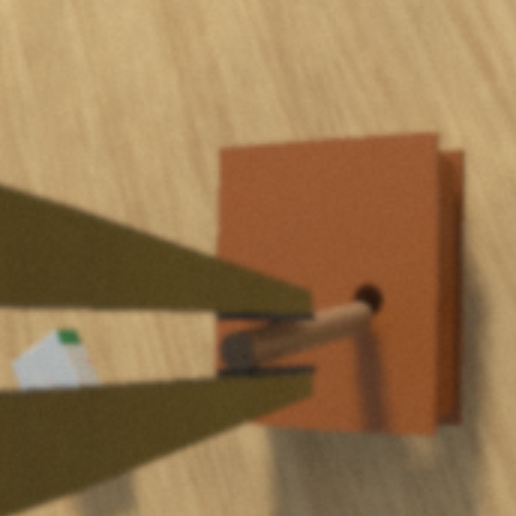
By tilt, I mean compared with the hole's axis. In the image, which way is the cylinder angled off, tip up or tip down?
Tip up
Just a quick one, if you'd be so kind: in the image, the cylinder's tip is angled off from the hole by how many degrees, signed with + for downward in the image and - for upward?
-6°
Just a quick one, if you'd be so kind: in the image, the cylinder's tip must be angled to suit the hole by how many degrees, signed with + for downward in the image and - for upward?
+6°
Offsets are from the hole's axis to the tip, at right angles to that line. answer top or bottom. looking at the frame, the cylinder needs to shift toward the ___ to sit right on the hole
top
